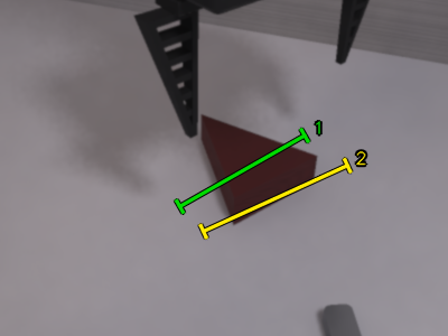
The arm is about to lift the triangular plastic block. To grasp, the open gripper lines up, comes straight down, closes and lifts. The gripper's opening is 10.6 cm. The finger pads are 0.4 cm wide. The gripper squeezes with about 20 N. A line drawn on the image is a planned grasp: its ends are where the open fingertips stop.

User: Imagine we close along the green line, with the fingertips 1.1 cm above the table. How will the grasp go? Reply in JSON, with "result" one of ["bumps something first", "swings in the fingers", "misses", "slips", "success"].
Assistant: {"result": "success"}
